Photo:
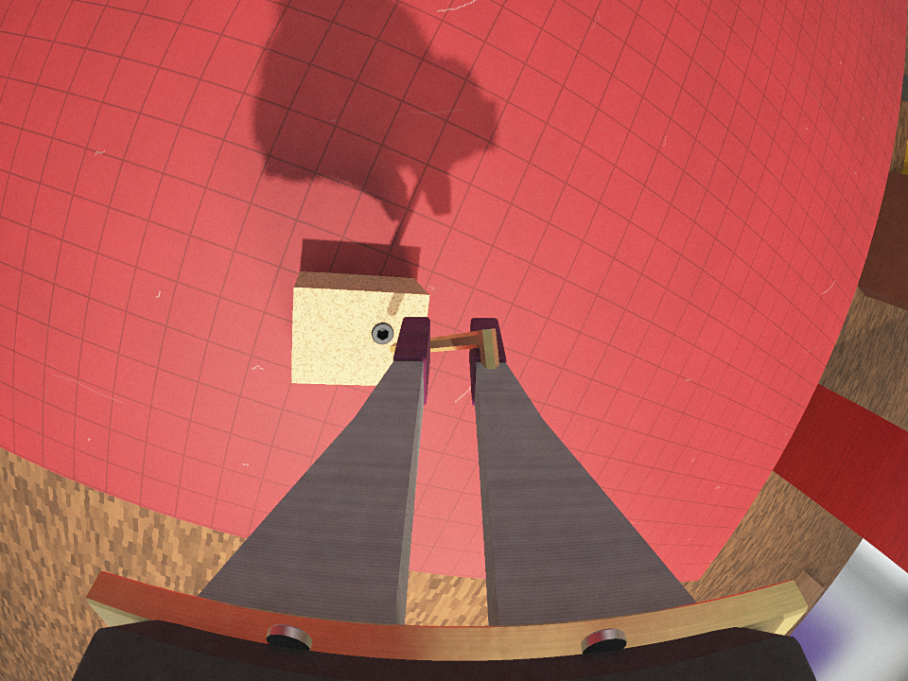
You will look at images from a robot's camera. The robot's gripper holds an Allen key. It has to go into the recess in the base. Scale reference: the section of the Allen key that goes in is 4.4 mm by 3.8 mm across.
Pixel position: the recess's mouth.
(382, 334)

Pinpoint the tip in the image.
(394, 349)

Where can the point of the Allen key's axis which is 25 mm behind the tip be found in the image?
(421, 346)

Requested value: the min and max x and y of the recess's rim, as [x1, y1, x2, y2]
[377, 328, 388, 339]

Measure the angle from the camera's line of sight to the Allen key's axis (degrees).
20°

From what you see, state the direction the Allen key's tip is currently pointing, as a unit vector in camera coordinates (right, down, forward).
[-0.46, 0.06, 0.88]

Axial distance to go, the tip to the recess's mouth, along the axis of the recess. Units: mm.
18.9 mm

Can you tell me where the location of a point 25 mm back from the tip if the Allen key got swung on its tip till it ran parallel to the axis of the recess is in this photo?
(405, 375)

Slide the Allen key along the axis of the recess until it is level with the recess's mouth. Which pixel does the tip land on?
(388, 333)

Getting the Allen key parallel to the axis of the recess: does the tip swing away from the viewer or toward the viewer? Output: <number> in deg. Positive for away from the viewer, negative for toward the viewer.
-16

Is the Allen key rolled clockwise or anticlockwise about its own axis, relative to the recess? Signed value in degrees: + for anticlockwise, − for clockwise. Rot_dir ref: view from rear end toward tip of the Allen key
6

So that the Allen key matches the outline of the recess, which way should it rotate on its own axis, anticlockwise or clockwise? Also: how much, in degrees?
clockwise, 6°

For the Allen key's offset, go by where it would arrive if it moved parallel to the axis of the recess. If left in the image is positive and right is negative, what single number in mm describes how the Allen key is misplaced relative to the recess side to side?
-2.1 mm

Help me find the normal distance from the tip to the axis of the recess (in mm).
2.1 mm
